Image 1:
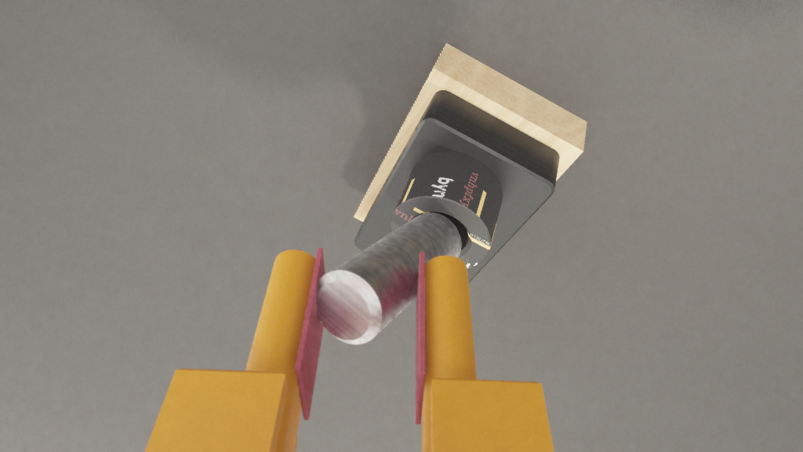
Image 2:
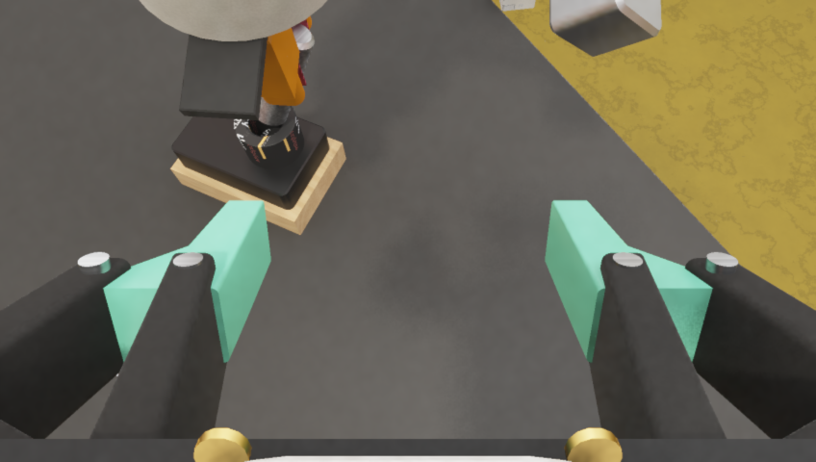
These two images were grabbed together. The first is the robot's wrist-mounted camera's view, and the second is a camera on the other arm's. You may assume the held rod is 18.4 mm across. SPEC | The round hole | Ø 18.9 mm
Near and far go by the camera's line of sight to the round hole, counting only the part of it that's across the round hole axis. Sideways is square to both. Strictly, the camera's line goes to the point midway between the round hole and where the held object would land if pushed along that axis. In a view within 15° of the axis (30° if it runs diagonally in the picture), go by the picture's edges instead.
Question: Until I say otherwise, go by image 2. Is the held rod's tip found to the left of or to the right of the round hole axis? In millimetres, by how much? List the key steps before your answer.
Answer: Leading end at (269, 115), round hole at (264, 120)
Gap along the axis ≈ 4.9 mm
Pushed straight in, it lands at (271, 120)
Its miss has a component of 6.0 px to the right
Scale that way ≈ 1.89 px/mm
Offset = 6.0 / 1.89 = 3.2 mm
=> 3.2 mm right
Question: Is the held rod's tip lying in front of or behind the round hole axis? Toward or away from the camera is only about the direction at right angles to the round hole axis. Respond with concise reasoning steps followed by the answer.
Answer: Image 2: leading end at (269, 115), round hole at (264, 120)
Image 1: leading end at (435, 239), round hole at (438, 236)
Let g be the gap along the axis, d the offset away from image 2's camera, and s the offset to the right in image 2
s ≈ 3.2 mm
In image 2 it looks 1.7 mm out along the axis: 0.62 g + 0.78 d - 0.01 s = 1.7
In image 1 it looks -0.6 mm across the axis (right is positive): -0.8 d - 0.6 s = -0.6
Solving: g = 4.9 mm, d = -1.6 mm
=> in front
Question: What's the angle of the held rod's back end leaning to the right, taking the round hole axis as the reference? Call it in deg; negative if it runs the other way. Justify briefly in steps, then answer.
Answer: Leading end at (269, 115)
50 mm back along its center line: (293, 41)
If it were straight, that would be at (241, 48)
The difference has a component of 50.6 px to the right
At about 2.19 px/mm, that's 50.6 / 2.19 = 23.1 mm
Its back end leans asin(23.1 / 50) = 28° that way, so its leading end points to the left
=> +28
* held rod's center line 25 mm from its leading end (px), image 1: (400, 266)
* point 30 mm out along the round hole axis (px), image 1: (413, 309)
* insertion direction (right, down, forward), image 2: [0.04, 0.43, 0.90]
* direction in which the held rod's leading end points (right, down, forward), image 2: [-0.40, 0.54, 0.74]
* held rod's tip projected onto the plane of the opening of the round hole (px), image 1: (439, 228)
